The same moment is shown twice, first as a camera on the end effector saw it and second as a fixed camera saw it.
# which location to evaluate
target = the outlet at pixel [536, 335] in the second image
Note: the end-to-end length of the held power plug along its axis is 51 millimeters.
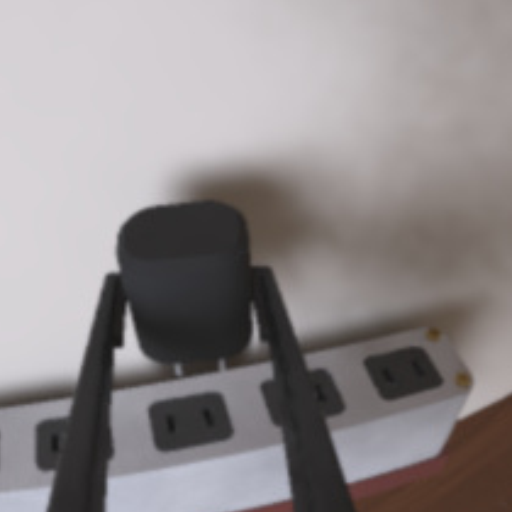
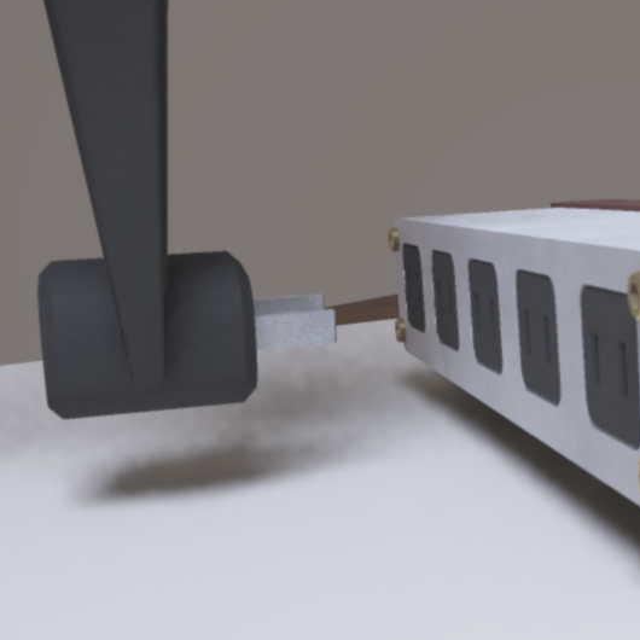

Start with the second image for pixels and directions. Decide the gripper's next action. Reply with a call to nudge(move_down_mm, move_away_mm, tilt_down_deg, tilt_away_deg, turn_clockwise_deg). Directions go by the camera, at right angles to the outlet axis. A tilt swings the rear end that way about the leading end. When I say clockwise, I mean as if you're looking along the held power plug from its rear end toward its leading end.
nudge(6.4, -43.9, 1, 3, -9)
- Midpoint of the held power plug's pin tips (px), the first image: x=200, y=366
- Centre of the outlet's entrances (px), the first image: x=73, y=440
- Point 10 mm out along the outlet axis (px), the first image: x=66, y=423
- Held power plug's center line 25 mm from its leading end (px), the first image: x=192, y=307
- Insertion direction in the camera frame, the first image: [0.05, 0.77, 0.64]
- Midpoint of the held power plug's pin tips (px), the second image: x=330, y=317
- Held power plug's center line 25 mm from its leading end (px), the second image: x=194, y=328
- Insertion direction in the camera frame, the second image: [0.95, -0.09, 0.30]
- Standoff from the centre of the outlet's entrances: 29 mm
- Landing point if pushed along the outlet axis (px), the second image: x=478, y=305
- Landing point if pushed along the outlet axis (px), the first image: x=204, y=421
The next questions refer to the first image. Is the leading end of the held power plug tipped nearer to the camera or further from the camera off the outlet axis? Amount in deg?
1° further
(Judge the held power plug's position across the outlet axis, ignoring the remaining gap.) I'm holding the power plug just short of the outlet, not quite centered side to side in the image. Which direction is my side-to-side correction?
Leftward.
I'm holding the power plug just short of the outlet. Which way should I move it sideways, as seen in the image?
Left.
